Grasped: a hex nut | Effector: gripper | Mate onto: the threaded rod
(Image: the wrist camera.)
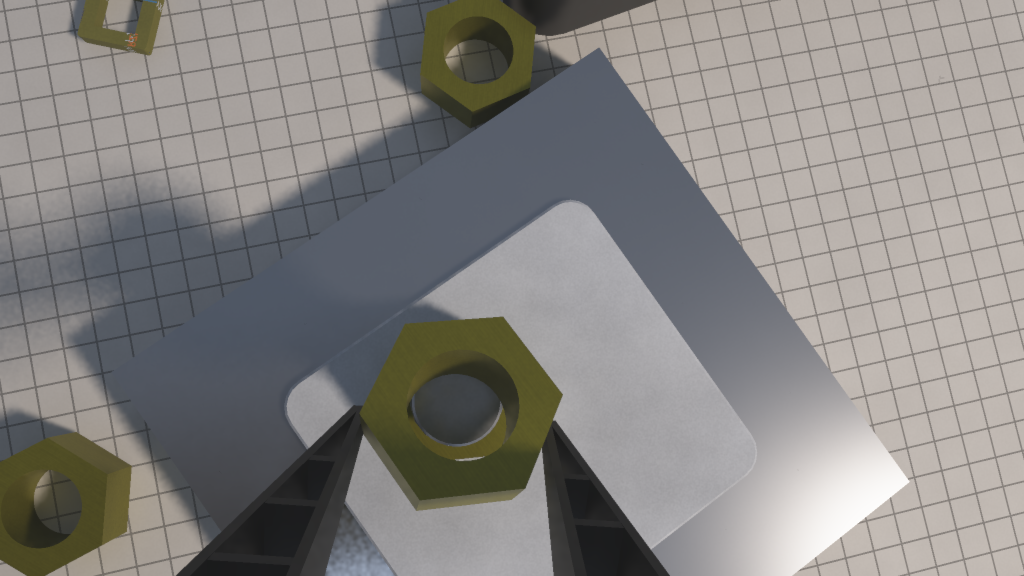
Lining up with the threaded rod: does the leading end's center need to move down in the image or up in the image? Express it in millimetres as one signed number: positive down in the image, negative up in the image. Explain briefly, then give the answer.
Leading end at (455, 423), threaded rod at (457, 400)
Gap along the axis ≈ 9.7 mm
Pushed straight on, it lands at (455, 420)
Its miss has a component of 19.8 px down in the image
Scale that way ≈ 4.0 px/mm
Offset = 19.8 / 4.0 = 5.0 mm
Final answer: -5.0
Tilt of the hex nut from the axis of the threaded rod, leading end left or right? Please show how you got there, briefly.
Leading end at (455, 423)
20 mm back along its center line: (463, 404)
If it were straight, that would be at (457, 431)
The difference has a component of 5.7 px right
At about 4.64 px/mm, that's 5.7 / 4.64 = 1.2 mm
Its rear end leans asin(1.2 / 20) = 3° that way, so its leading end points left
Final answer: left
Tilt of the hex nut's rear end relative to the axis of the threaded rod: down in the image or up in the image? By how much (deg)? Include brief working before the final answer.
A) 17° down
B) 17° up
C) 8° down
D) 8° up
Leading end at (455, 423)
20 mm back along its center line: (463, 404)
If it were straight, that would be at (457, 431)
The difference has a component of 26.5 px up in the image
At about 4.68 px/mm, that's 26.5 / 4.68 = 5.7 mm
Its rear end leans asin(5.7 / 20) = 17° that way, so its leading end points down in the image
Final answer: B
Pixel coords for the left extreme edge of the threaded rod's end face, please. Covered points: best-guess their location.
(414, 400)
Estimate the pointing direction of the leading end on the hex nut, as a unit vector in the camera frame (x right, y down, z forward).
[-0.15, 0.37, 0.92]
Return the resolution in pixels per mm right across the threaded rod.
4.0
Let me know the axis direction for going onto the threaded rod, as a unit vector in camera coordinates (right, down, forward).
[-0.09, 0.09, 0.99]
